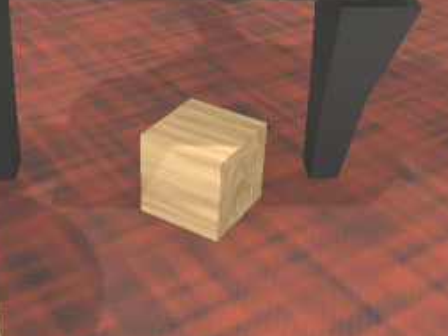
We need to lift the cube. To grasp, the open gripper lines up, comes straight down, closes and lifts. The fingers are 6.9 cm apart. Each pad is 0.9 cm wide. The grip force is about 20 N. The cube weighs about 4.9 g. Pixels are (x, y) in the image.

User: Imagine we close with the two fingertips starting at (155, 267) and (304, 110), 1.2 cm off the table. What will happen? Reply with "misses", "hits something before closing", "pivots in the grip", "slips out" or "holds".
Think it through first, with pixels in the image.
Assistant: Way in: clear.
The fingers overlap it by 0.8 cm from their tips.
Width at the pads: 1.9 cm
Once gripped, the pads press on it head-on.
Weight: about 4.9 g
Center of mass: (203, 167), 0.9 cm horizontally from the middle of where it's gripped
The pads can hold that.
Answer: holds
